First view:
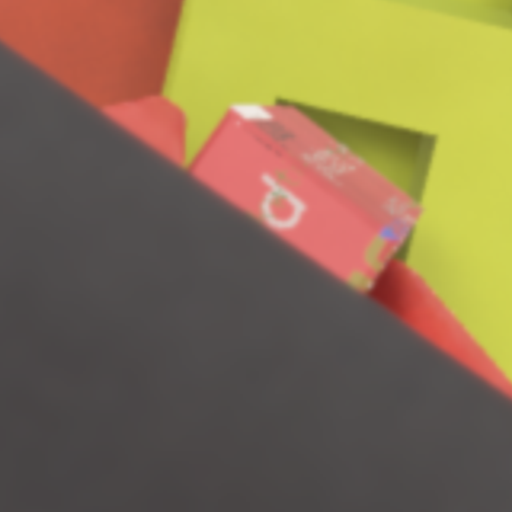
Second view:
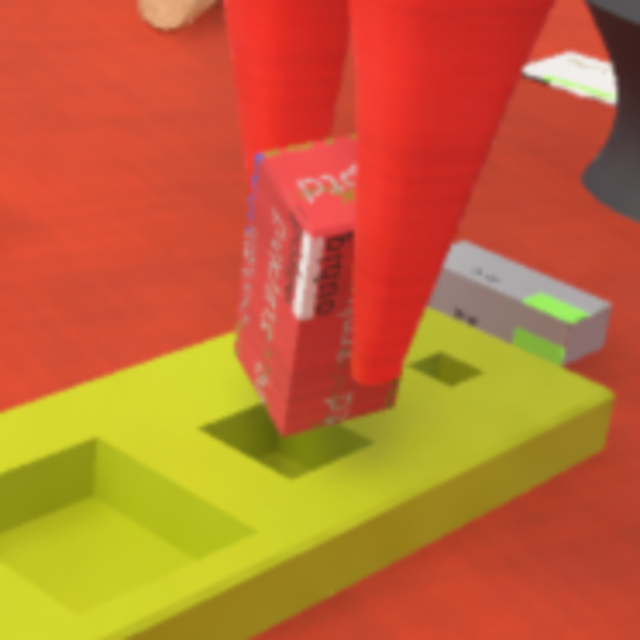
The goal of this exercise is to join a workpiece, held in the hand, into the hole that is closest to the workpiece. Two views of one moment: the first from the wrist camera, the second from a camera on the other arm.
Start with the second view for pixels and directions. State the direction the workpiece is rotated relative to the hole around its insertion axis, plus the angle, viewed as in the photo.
clockwise, 21.6°
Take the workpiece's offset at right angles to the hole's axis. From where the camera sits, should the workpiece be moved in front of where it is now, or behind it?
behind
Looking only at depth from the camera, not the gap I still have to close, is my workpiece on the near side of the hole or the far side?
It's on the near side.
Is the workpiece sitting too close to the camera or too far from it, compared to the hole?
Too close
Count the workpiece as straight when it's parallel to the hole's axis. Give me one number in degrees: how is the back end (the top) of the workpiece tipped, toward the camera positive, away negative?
+19.7°
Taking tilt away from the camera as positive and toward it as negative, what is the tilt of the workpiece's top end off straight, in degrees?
-19.7°
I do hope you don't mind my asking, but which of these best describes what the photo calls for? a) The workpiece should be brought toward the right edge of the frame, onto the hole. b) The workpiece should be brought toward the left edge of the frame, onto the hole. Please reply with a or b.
b
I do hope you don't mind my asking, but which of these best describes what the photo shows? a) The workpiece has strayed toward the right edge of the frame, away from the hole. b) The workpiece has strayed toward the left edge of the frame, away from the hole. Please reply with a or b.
a
